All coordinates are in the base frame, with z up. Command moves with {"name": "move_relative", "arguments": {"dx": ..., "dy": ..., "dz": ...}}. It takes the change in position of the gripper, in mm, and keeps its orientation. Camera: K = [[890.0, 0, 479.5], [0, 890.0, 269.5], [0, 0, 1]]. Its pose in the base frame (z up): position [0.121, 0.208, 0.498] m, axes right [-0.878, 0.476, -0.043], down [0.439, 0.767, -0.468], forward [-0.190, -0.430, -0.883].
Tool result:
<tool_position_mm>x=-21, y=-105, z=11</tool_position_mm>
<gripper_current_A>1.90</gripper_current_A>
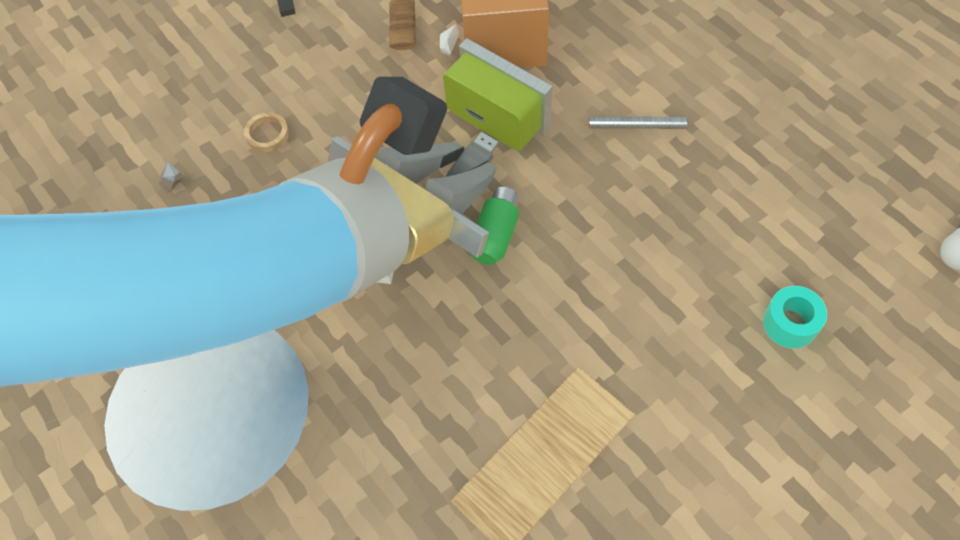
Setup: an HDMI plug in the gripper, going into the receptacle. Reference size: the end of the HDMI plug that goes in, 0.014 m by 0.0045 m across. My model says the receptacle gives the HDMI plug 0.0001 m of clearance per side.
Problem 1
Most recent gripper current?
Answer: 1.90 A
